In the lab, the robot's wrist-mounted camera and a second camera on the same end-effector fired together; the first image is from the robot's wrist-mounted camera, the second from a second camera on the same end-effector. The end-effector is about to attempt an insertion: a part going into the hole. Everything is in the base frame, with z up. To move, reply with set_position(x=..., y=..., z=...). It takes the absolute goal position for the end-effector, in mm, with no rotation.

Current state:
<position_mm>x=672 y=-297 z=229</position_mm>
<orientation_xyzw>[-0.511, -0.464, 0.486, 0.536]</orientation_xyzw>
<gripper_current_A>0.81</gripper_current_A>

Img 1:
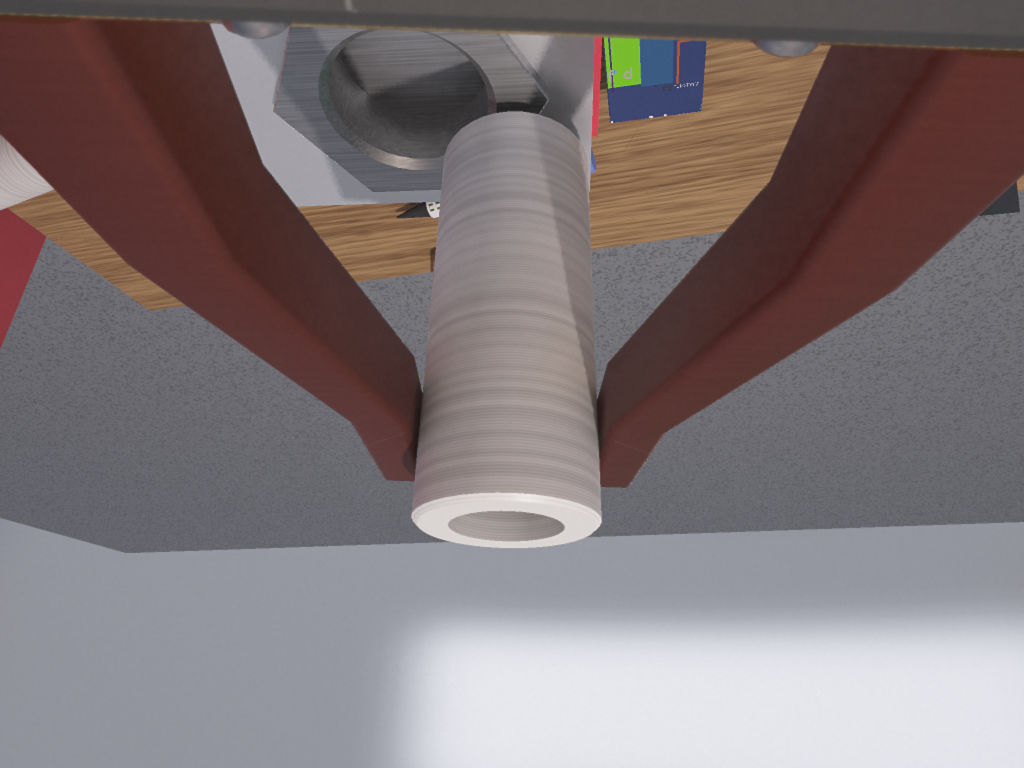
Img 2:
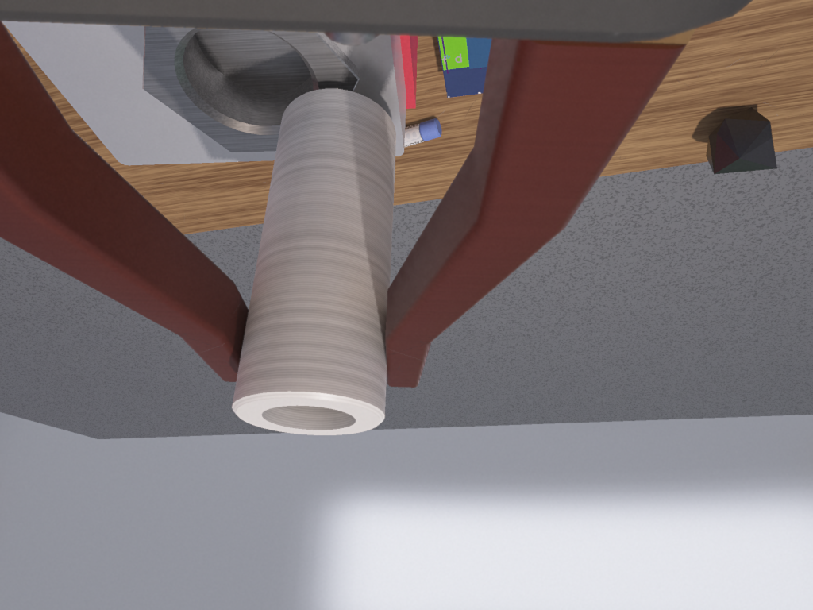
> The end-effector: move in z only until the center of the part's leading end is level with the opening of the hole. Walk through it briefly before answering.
Now at x=672 y=-297 z=229
Move by x=0 y=0 z=-4
x: 672 + 0 = 672
y: -297 + 0 = -297
z: 229 - 4 = 225
So: set_position(x=672, y=-297, z=225)
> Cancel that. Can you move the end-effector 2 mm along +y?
set_position(x=672, y=-295, z=229)
